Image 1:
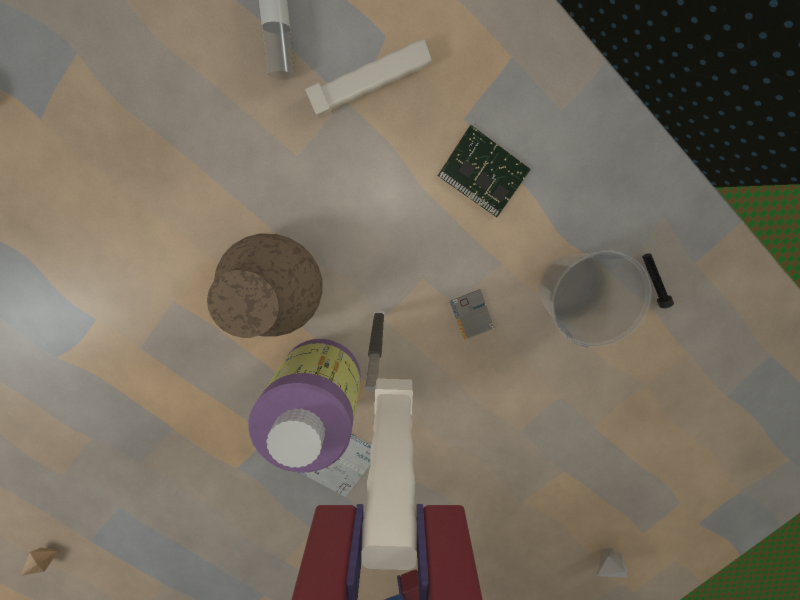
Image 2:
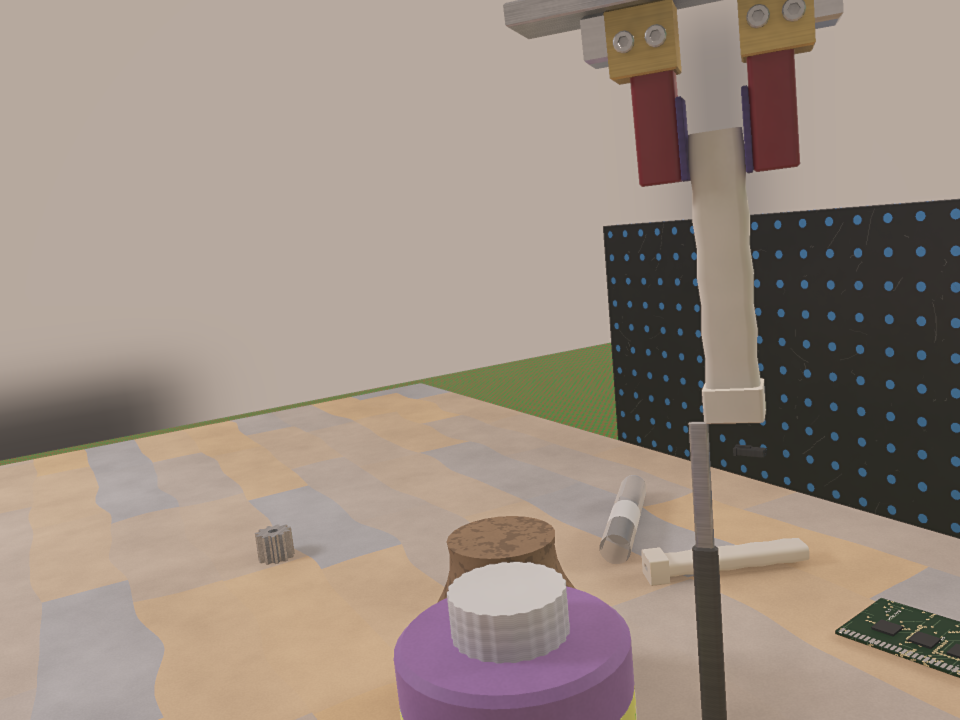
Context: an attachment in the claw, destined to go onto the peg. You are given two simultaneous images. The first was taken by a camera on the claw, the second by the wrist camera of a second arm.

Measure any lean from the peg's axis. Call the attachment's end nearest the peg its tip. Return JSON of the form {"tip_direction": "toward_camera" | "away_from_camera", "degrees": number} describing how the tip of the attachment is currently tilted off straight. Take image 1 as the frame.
{"tip_direction": "toward_camera", "degrees": 2}
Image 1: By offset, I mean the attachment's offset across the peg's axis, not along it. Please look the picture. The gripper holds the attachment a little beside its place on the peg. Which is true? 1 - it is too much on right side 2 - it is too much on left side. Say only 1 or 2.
1
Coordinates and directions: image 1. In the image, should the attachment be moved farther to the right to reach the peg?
No
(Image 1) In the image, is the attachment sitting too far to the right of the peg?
Yes
